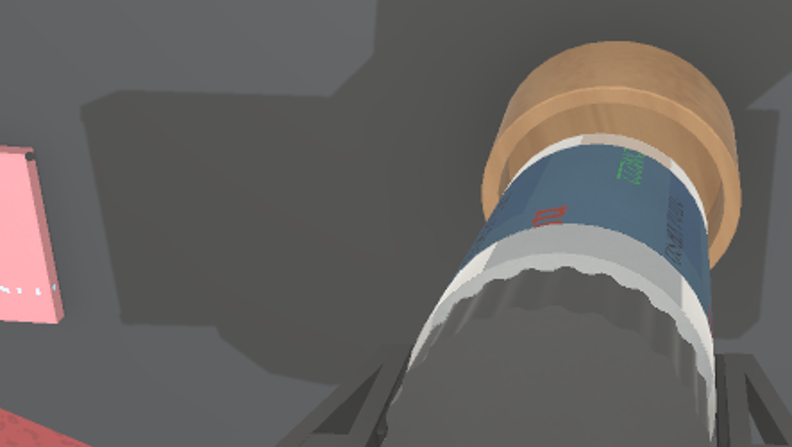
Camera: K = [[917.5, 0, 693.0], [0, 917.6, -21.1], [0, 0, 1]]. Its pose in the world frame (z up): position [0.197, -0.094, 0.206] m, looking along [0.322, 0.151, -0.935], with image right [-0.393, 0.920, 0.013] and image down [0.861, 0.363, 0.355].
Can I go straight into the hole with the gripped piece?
Not yet. Tilt the gripped piece's tail end 3° right and 15° away from the camera, pivoting on its leading end. Then guide it straight in.
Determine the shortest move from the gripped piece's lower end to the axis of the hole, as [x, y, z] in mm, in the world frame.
[1.5, 1.6, 0.0]
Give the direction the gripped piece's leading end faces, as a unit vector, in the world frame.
[0.23, 0.11, -0.97]
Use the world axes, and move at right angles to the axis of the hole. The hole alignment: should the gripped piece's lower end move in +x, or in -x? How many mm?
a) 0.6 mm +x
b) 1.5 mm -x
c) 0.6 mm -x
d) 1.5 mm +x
d
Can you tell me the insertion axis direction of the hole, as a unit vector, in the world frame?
[0.00, 0.00, -1.00]
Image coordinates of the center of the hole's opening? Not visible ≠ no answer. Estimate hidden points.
(611, 202)
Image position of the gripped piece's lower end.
(602, 233)
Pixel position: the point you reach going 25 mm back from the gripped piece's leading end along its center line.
(590, 283)
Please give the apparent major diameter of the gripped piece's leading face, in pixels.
192
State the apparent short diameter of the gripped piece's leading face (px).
184
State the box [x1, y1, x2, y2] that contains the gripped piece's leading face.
[506, 140, 698, 324]
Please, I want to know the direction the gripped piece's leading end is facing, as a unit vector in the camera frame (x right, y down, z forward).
[0.00, -0.11, 0.99]
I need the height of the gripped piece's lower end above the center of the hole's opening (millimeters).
14.4
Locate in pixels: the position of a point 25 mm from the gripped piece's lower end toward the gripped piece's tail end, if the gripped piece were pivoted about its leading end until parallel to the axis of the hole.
(592, 313)
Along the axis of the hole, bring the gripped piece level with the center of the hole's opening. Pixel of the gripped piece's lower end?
(607, 195)
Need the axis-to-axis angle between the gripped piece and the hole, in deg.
15
